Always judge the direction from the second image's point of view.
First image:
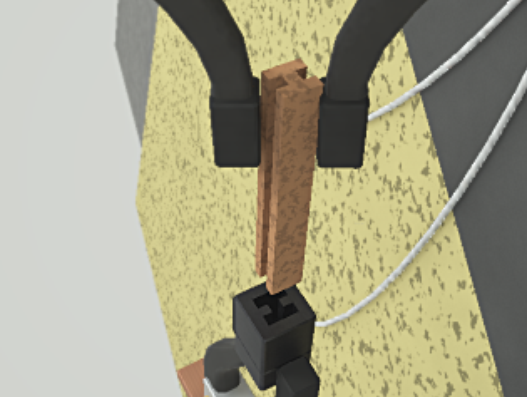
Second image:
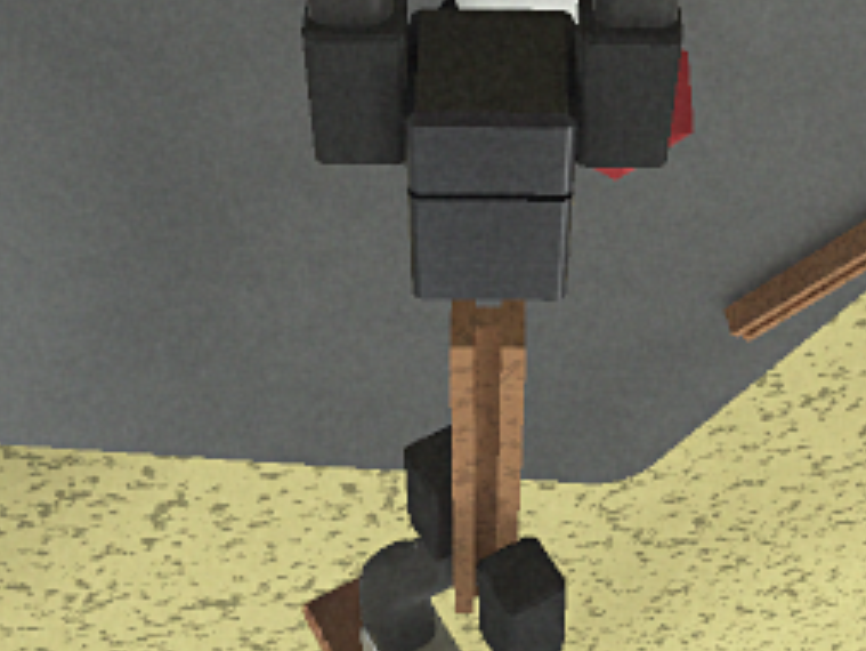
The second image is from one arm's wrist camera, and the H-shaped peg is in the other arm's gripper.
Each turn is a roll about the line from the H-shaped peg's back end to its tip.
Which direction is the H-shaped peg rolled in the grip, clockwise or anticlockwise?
Clockwise
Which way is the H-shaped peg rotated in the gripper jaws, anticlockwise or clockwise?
Clockwise
